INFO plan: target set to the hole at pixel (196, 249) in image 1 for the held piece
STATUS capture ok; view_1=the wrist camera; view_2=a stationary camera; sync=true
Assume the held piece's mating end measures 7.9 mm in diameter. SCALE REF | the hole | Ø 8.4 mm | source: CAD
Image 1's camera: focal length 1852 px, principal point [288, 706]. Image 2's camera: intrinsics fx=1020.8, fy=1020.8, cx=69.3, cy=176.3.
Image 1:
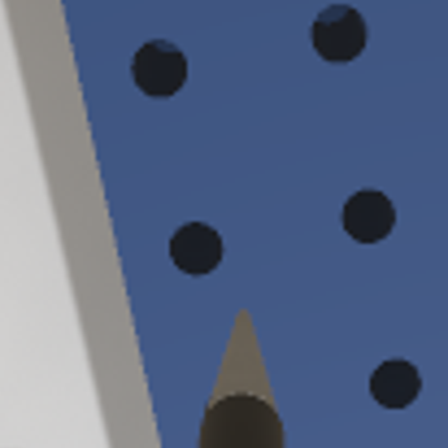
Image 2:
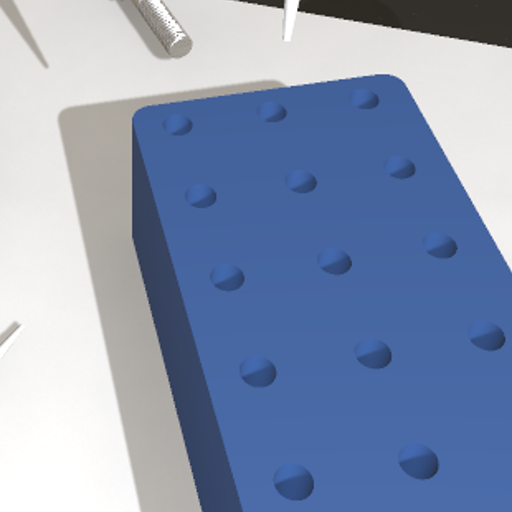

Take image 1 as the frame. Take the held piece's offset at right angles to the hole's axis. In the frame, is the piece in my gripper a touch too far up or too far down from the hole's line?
up

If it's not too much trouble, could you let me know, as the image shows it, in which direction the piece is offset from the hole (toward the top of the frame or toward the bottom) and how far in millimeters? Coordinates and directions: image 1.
Toward the top of the frame, 8.1 mm

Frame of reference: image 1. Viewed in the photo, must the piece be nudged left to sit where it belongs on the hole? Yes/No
Yes

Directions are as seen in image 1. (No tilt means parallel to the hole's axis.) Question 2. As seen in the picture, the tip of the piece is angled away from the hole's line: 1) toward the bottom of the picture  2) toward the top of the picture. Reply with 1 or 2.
1

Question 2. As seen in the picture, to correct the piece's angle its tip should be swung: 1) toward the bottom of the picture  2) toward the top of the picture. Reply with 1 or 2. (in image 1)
2
